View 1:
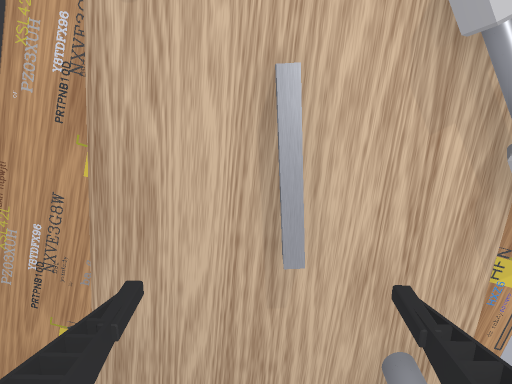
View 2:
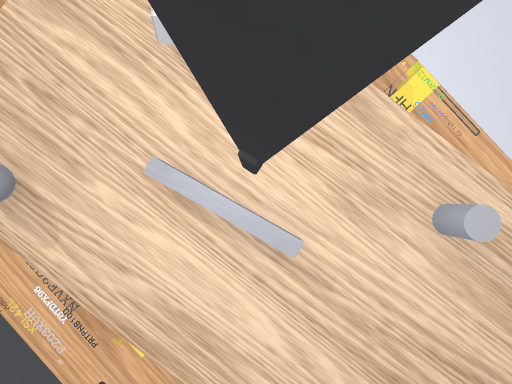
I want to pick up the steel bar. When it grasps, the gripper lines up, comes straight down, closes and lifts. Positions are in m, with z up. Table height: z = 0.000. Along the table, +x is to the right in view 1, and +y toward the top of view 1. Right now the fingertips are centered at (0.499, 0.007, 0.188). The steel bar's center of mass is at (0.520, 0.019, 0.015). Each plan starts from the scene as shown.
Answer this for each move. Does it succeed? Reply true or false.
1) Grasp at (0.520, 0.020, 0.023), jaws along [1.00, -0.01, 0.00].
true
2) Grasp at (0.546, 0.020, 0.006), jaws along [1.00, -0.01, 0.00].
true
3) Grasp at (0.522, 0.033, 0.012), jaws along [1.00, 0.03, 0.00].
true
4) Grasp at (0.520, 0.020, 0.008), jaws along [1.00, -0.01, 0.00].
true
